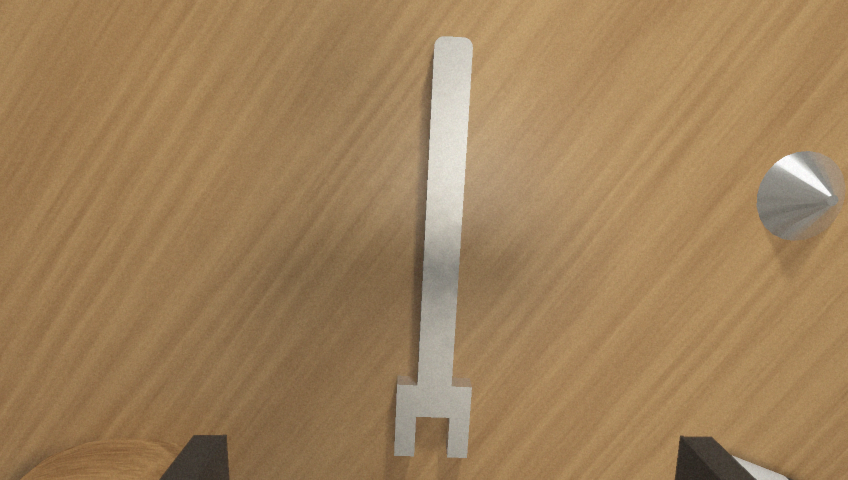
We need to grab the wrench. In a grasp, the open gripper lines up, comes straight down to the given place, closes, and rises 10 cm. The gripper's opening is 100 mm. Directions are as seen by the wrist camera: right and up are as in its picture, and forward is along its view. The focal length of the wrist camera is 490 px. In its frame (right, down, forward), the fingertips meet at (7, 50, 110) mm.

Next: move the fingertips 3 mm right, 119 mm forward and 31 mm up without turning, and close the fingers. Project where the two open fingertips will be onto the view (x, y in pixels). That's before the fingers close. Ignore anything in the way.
(338, 280) and (552, 283)

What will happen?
The fingers miss it, and close on air.
